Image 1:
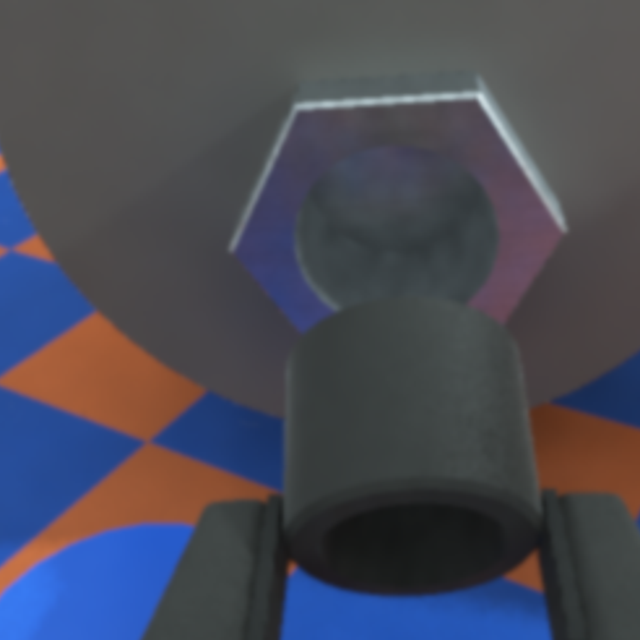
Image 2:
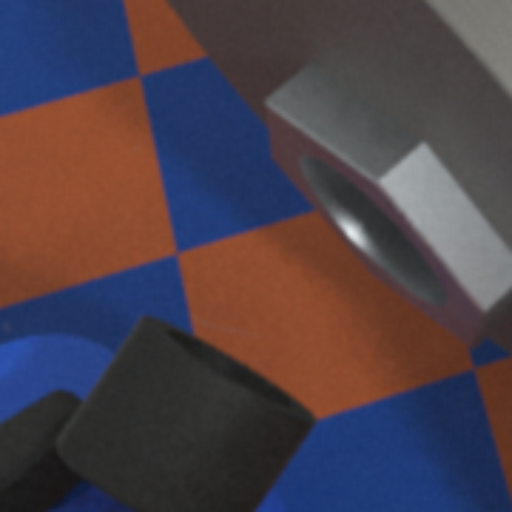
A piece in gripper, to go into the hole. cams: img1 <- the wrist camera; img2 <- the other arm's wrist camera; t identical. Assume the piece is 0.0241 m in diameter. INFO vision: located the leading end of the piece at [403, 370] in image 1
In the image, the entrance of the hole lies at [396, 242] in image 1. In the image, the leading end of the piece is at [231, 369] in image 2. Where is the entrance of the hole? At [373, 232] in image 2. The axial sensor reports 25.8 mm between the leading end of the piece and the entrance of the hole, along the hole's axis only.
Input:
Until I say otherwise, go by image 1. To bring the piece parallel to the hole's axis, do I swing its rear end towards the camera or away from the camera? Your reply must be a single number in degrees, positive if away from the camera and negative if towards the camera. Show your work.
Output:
If it were straight, the piece would be seen about 35° from end-on
It's seen about 55° from end-on
Its rear end leans 55 - 35 = 20° away from the camera, so its leading end points towards the camera
Answer: -20

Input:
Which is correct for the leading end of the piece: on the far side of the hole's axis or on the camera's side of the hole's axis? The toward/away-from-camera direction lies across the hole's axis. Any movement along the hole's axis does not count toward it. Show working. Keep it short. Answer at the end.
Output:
Image 1: leading end at [403, 370], hole at [396, 242]
Image 2: leading end at [231, 369], hole at [373, 232]
Let g be the gap along the axis, d the offset away from image 1's camera, and s the offset to the right in image 1
s ≈ 0.5 mm
In image 1 it looks 13.2 mm out along the axis: 0.47 g + 0.88 d = 13.2
In image 2 it looks 25.3 mm out along the axis: 0.98 g + 0.17 d - 0.13 s = 25.3
Solving: g = 25.7 mm, d = 1.3 mm
Answer: Far side
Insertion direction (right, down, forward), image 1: [0.01, -0.57, 0.82]
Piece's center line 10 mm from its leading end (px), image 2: [188, 433]
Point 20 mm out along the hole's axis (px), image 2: [259, 332]
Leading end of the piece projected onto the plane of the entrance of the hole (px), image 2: [379, 240]
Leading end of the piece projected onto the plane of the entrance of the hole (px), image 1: [401, 251]
